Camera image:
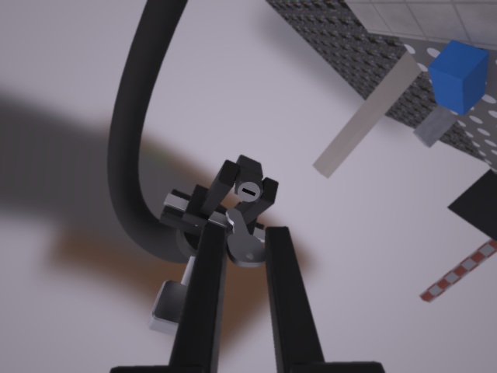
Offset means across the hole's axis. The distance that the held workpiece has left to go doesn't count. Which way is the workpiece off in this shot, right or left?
It's off to the left.

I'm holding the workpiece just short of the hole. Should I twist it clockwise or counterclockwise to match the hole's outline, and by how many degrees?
Clockwise, 7.2 degrees.

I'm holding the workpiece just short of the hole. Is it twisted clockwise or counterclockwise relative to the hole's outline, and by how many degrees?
Counterclockwise, 7.2 degrees.

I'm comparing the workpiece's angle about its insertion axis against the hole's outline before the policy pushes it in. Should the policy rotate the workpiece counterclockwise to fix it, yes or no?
No.

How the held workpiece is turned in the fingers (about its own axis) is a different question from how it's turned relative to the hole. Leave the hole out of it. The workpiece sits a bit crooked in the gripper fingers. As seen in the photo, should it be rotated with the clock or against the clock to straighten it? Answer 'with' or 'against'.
against

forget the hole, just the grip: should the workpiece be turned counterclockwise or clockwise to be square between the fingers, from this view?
counterclockwise

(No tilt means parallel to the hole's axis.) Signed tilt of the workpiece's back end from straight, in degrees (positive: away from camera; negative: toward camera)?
+8.8°

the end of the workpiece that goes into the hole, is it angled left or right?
left
